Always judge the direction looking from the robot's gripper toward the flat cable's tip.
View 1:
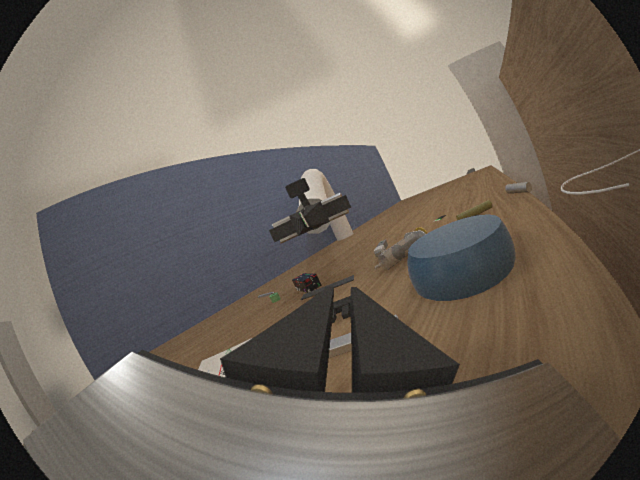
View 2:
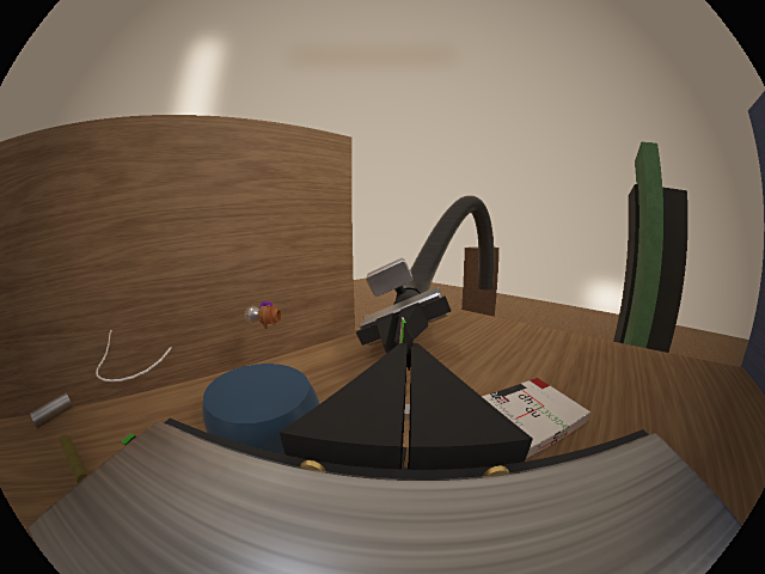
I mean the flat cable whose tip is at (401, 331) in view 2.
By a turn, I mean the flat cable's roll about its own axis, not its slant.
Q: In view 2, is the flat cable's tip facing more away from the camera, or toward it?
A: Away

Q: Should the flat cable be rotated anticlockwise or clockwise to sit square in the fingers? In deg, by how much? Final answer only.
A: Anticlockwise, 4 degrees

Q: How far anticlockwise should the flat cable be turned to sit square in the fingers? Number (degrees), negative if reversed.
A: 4
